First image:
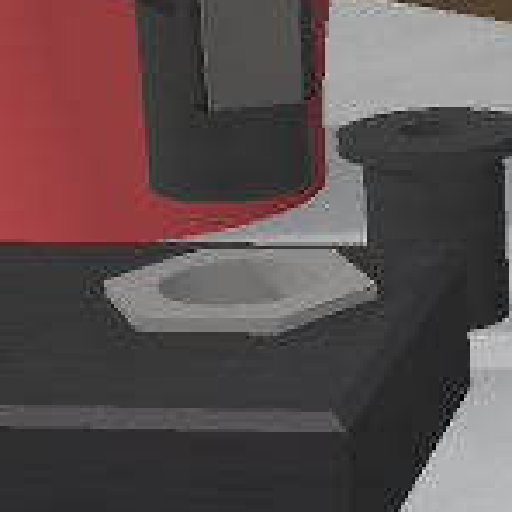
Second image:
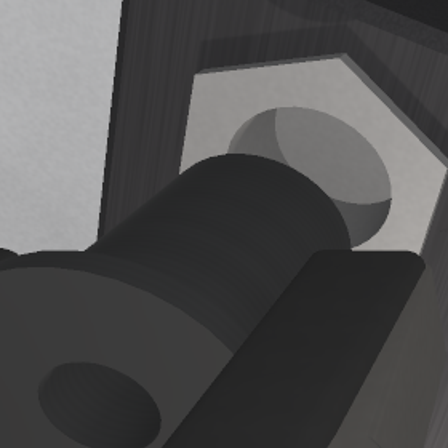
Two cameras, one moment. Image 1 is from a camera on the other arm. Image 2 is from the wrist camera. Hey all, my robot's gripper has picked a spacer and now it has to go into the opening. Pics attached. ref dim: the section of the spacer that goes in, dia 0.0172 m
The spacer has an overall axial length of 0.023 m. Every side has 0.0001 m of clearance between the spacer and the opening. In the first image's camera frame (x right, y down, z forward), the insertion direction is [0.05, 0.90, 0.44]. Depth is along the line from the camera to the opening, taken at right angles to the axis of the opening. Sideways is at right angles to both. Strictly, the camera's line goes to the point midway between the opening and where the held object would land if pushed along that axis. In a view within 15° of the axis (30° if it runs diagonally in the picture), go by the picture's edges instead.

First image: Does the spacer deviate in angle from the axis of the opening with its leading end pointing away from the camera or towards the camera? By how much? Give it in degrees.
0°

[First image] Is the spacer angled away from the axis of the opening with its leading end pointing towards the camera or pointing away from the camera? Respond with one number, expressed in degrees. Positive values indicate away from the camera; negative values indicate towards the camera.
0
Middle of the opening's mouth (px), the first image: [238, 282]
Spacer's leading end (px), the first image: [231, 181]
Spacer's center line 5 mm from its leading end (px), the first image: [227, 134]
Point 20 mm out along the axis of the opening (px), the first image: [224, 94]
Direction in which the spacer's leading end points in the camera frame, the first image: [0.04, 0.89, 0.44]
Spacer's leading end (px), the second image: [259, 236]
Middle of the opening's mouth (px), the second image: [309, 182]
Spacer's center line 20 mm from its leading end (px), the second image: [127, 379]
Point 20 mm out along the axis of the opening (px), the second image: [207, 293]
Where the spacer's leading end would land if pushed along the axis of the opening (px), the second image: [308, 182]
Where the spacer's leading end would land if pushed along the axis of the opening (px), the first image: [238, 282]
